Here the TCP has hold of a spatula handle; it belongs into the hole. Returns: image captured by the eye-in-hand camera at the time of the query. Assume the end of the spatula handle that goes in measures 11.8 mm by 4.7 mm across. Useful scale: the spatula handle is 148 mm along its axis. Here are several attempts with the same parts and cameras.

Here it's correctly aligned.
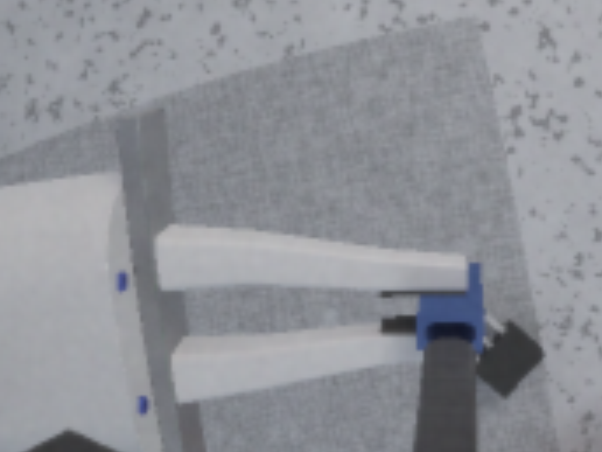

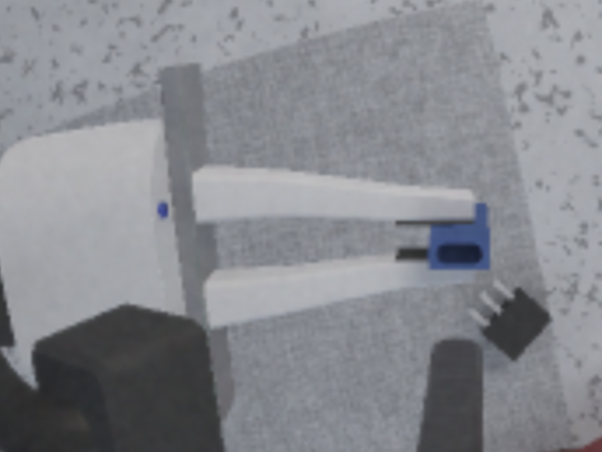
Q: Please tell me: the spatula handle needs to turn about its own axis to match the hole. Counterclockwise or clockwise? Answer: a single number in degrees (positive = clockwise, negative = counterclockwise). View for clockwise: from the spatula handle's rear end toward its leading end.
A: -1
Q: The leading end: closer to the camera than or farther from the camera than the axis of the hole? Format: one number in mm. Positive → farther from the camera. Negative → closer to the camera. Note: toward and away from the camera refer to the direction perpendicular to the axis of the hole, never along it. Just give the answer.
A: 12
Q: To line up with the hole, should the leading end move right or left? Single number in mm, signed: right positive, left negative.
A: -1
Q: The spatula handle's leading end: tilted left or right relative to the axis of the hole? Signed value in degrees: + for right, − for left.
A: 1
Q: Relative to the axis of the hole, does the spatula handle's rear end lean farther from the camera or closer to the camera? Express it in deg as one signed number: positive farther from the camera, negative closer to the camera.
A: 0
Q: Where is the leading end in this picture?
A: (457, 344)
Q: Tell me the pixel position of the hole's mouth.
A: (459, 254)
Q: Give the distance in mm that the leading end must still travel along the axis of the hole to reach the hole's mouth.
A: Hard to tell at this size: probably 32 to 55 mm. A closer look would settle it.

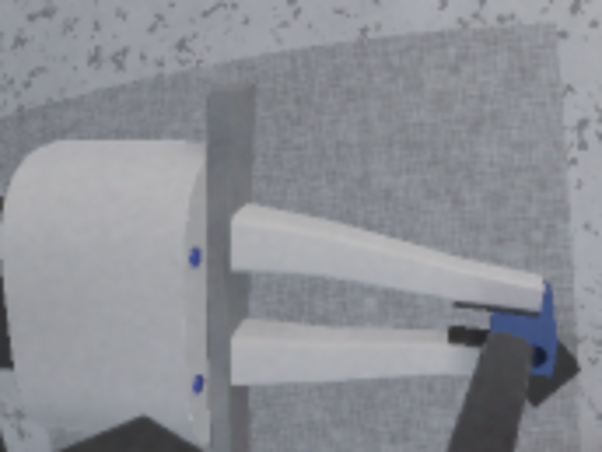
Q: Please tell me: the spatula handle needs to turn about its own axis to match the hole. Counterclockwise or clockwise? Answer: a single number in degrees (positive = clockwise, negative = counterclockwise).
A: -9
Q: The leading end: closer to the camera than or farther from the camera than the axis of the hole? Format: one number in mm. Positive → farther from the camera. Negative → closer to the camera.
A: -6
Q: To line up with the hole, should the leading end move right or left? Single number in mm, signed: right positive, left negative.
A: 2
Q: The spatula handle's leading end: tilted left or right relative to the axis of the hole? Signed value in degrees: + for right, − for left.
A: 5
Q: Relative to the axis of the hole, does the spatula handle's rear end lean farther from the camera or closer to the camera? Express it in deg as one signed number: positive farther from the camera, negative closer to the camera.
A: 1
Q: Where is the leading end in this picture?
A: (511, 339)
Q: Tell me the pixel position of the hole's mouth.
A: (521, 354)
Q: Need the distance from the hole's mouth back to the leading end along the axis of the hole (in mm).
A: 5 mm

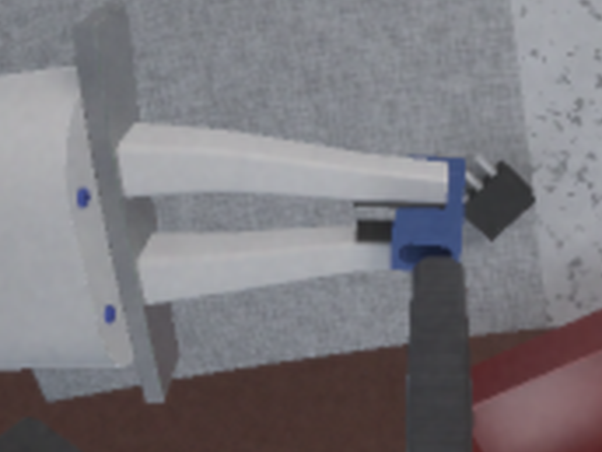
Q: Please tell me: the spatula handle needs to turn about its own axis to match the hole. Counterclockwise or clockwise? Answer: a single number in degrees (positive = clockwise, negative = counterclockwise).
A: 3
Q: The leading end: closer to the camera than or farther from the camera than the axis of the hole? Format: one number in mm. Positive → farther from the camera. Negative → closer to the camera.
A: -3
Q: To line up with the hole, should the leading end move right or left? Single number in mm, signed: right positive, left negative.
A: -3
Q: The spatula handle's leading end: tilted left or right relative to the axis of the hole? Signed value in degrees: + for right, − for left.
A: -3
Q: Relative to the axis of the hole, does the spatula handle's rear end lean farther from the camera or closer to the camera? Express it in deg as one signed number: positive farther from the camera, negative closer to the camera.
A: -2
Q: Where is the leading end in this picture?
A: (438, 262)
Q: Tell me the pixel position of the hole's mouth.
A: (425, 255)
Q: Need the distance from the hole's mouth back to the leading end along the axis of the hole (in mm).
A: 7 mm

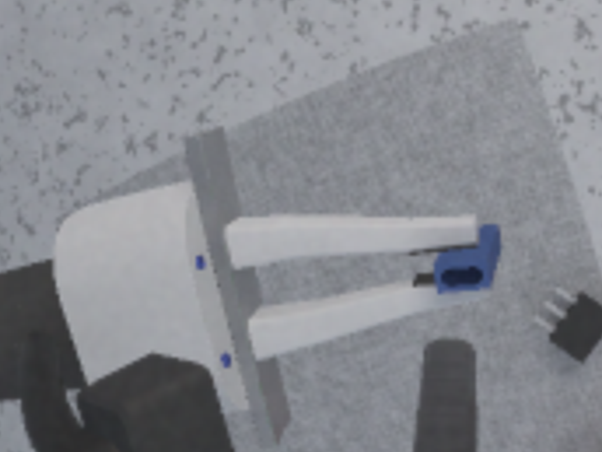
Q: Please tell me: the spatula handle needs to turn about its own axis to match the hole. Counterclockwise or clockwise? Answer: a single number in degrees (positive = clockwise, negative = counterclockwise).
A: -9
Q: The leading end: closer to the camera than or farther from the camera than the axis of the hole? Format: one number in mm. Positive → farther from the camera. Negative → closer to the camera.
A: -2
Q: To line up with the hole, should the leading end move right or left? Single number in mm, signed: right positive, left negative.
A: -3
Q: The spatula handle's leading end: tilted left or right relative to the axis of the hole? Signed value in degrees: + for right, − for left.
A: -6
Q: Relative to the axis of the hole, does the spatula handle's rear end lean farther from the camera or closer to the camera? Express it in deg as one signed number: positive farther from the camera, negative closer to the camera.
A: -2
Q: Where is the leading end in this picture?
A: (449, 344)
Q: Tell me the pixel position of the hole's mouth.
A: (461, 276)
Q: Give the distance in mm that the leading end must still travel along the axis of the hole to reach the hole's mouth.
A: Hard to tell at this size: probably 52 to 77 mm. A closer look would settle it.

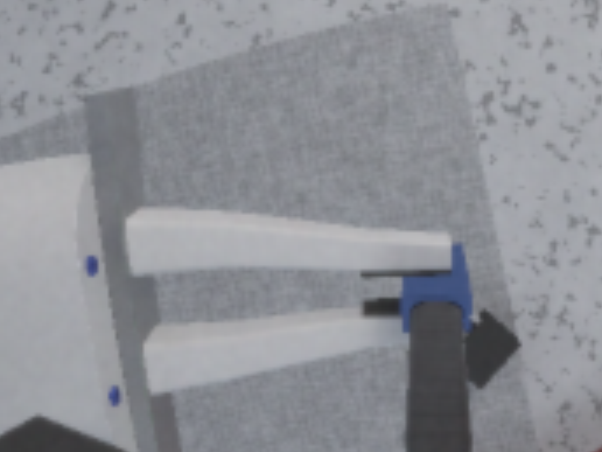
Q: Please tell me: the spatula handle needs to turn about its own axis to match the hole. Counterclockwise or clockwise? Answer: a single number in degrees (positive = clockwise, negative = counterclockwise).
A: 0
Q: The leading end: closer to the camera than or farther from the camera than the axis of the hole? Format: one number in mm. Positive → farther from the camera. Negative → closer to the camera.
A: -2
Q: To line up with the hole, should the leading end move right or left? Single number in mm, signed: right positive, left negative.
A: 0
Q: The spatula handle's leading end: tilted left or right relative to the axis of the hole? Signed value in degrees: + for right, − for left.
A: 1
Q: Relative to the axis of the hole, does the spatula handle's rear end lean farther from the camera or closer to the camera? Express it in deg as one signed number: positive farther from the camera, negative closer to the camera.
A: 6
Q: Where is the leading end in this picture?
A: (436, 307)
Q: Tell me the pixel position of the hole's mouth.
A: (436, 313)
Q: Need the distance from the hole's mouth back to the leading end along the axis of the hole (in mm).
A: 1 mm

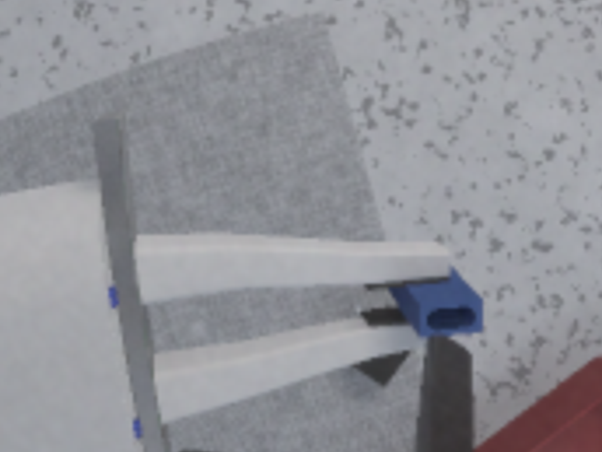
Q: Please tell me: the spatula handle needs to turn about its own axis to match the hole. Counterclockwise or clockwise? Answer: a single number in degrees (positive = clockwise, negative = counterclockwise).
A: -30
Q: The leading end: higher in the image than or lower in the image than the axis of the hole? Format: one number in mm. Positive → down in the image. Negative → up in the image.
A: 1
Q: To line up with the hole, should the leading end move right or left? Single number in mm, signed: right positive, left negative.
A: 4
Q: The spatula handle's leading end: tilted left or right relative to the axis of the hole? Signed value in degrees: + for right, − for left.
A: 16
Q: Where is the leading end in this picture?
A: (449, 344)
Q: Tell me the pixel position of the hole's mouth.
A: (451, 318)
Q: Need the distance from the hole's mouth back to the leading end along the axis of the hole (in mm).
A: 13 mm

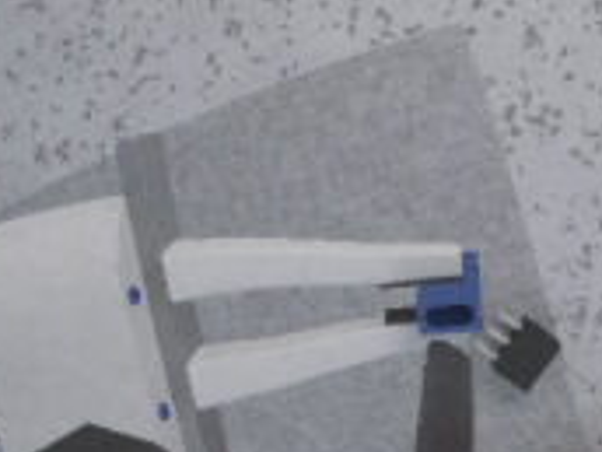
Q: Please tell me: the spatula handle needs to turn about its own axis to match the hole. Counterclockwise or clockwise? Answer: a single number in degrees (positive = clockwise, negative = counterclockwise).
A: -36
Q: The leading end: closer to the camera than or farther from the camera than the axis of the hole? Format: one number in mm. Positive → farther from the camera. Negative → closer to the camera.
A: 3
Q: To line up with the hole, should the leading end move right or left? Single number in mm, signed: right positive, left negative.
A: -1
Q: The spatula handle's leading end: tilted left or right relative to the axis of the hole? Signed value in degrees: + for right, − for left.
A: 0
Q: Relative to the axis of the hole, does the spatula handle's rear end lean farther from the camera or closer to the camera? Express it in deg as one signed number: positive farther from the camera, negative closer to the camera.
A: 0
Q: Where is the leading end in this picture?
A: (450, 349)
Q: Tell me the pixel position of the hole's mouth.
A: (449, 316)
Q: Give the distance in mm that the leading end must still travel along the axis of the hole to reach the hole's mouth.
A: Hard to tell at this size: probably 13 to 34 mm. A closer look would settle it.
